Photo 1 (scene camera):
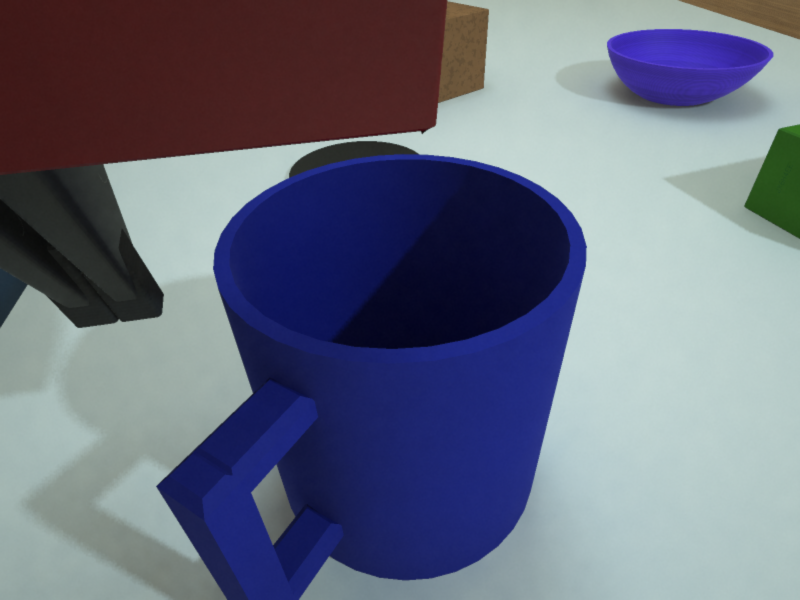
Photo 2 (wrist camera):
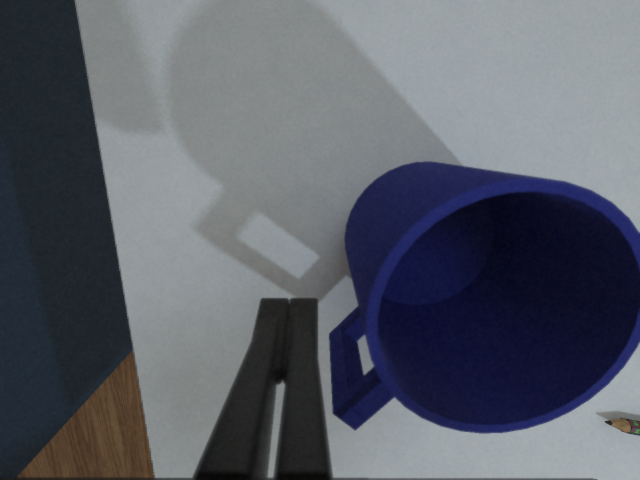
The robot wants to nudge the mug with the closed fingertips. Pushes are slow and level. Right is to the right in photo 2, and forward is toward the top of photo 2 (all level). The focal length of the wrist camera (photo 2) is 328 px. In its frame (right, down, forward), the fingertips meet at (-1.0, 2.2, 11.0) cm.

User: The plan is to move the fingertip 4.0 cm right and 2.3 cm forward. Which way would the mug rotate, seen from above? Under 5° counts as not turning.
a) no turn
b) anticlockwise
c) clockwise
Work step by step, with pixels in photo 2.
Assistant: The push goes from (289, 305) to (415, 240).
In photo 2, it goes mostly right.
The center of mass is at (434, 270). Projected to the push's height, it's at (474, 314).
The push's line passes above the center of mass.
Pushing right, above the center of mass, turns it clockwise.
Answer: c
